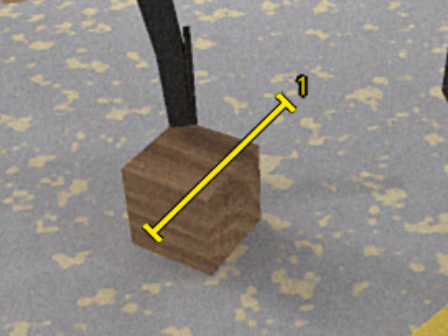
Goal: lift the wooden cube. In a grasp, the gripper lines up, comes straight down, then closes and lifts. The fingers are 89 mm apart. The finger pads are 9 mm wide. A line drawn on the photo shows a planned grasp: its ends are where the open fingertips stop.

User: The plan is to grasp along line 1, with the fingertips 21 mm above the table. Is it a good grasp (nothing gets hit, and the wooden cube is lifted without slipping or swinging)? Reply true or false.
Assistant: true
